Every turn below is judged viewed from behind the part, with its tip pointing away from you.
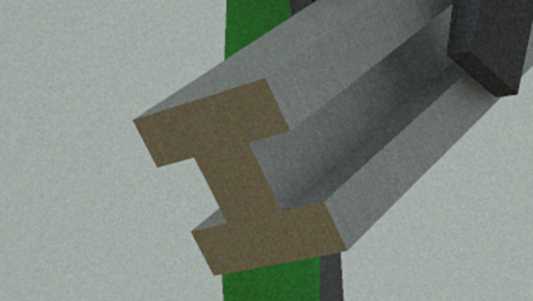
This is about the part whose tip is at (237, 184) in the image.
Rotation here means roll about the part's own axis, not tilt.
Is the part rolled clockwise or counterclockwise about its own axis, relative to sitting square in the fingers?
Clockwise
